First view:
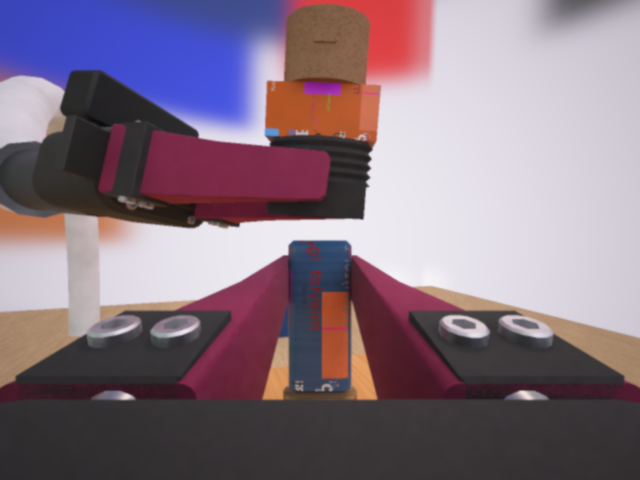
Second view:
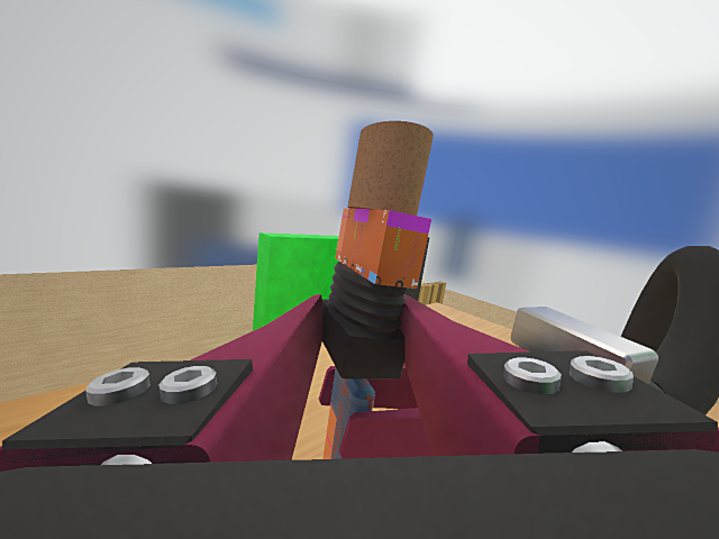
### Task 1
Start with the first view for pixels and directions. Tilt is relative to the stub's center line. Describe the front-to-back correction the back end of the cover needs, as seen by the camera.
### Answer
Leaning away from the camera

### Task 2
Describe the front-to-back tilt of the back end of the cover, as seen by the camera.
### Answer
Leaning toward the camera

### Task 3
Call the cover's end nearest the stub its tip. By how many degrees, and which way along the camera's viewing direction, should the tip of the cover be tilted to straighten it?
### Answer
3.7° toward the camera

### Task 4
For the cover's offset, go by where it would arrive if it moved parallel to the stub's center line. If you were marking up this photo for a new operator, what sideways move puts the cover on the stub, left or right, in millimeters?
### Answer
Right, 1.4 mm

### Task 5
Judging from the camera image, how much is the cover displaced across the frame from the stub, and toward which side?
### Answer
1.4 mm toward the left

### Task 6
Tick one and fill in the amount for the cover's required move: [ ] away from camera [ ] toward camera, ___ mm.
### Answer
Toward camera, 2.5 mm

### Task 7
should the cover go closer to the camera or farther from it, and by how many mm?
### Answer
closer to the camera, 2.5 mm

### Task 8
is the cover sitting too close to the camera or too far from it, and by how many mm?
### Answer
too far from the camera, 2.5 mm

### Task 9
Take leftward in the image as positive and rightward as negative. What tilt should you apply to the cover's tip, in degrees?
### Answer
-3.6°
